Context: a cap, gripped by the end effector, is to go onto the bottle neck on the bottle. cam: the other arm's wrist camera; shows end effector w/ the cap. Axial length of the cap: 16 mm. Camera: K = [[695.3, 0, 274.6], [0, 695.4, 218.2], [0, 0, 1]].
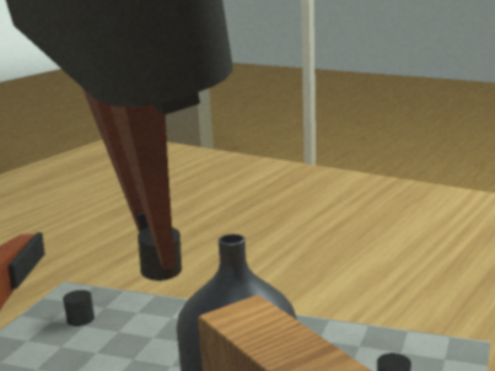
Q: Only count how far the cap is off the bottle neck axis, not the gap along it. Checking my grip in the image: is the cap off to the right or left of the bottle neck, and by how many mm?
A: Left, 31 mm
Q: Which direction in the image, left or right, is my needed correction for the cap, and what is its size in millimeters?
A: Right, 31 mm
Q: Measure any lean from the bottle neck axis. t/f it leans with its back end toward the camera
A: true
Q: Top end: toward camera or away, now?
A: toward
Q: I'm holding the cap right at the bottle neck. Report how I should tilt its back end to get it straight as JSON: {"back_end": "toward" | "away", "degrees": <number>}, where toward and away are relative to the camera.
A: {"back_end": "away", "degrees": 5}
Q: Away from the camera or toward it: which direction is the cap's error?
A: Toward the camera.
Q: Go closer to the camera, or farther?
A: Farther.
